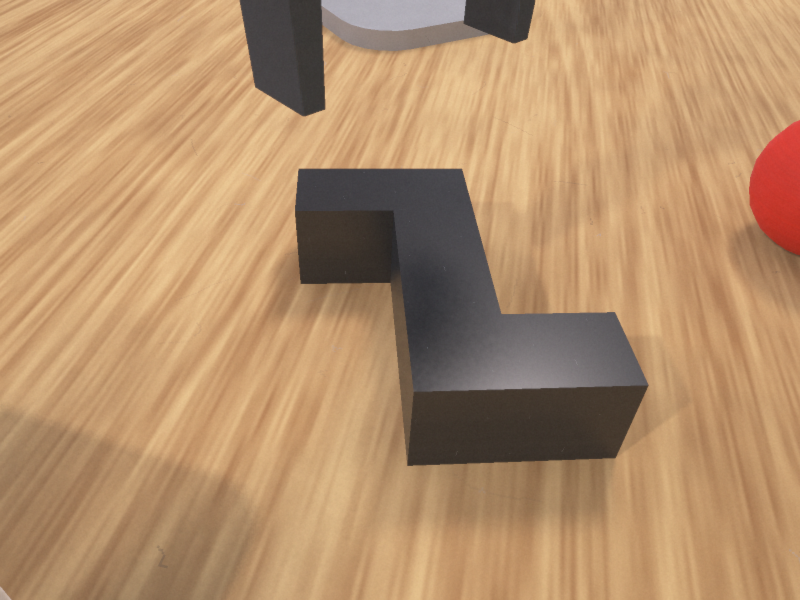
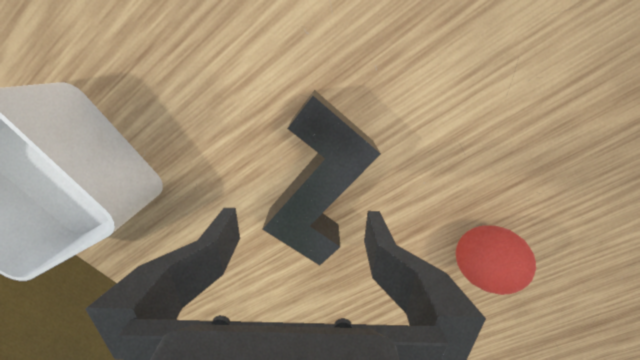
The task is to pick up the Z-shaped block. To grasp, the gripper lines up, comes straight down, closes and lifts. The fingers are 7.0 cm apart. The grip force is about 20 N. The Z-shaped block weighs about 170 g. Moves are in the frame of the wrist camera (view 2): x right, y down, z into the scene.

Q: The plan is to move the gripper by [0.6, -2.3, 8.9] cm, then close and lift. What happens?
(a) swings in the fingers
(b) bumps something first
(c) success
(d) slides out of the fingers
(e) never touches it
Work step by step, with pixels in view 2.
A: Open fingertips: [277, 181] and [354, 183]
Their height above the table: 0.8 cm
Way in: clear.
The fingers overlap it by 2.7 cm from their tips.
Width at the pads: 5.3 cm
Once gripped, the pads press on it head-on.
Weight: about 170 g
Center of mass: [317, 184], 0.2 cm horizontally from the middle of where it's gripped
The pads can hold that.
Answer: c
